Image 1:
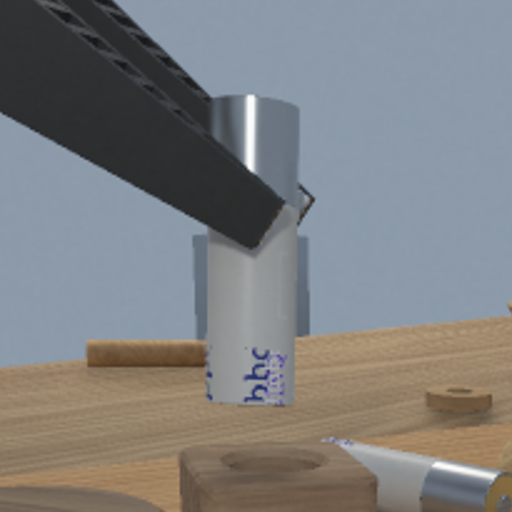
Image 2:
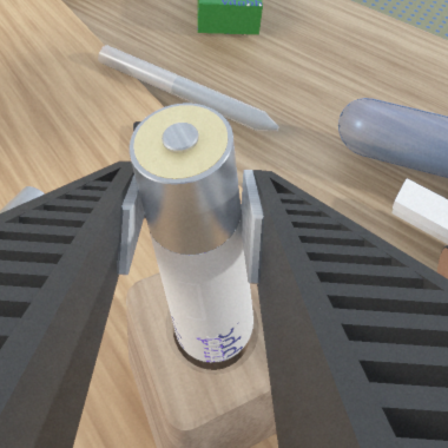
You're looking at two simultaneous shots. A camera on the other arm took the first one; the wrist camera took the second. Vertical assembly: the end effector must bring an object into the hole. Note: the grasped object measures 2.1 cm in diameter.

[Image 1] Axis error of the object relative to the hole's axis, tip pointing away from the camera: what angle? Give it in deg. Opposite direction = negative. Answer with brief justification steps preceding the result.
If it were straight, the object would be seen about 79° from end-on
It's seen about 88° from end-on
Its rear end leans 88 - 79 = 9° away from the camera, so its tip points toward the camera
Final answer: -9
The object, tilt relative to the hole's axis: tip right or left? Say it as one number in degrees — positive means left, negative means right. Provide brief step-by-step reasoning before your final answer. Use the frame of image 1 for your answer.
Tip at (250, 404)
50 mm back along its center line: (253, 192)
If it were straight, that would be at (245, 190)
The difference has a component of 8.0 px right
At about 4.36 px/mm, that's 8.0 / 4.36 = 1.8 mm
Its rear end leans asin(1.8 / 50) = 2° that way, so its tip points left
Final answer: 2
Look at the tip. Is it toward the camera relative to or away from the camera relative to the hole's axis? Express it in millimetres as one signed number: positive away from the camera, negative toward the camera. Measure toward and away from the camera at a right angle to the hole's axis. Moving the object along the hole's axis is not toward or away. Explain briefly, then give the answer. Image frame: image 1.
Image 1: tip at (250, 404), hole at (274, 459)
Image 2: tip at (213, 320), hole at (212, 323)
Let g be the gap along the axis, d the offset away from image 1's camera, and s the offset to the right in image 1
s ≈ -5.7 mm
In image 1 it looks 13.5 mm out along the axis: 0.97 g + 0.23 d = 13.5
In image 2 it looks 0.3 mm across the axis (right is positive): -0.94 d - 0.34 s = 0.3
Solving: g = 13.5 mm, d = 1.7 mm
Final answer: 1.7
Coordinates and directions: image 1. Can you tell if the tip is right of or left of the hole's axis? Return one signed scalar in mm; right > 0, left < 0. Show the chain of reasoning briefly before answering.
Tip at (250, 404), hole at (274, 459)
Gap along the axis ≈ 13.5 mm
Pushed straight in, it lands at (251, 458)
Its miss has a component of 23.3 px left
Scale that way ≈ 4.12 px/mm
Offset = 23.3 / 4.12 = 5.7 mm
Final answer: -5.7
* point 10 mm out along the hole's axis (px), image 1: (274, 419)
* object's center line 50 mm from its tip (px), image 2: (192, 202)
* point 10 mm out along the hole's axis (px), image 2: (214, 305)
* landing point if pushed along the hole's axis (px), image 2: (210, 345)
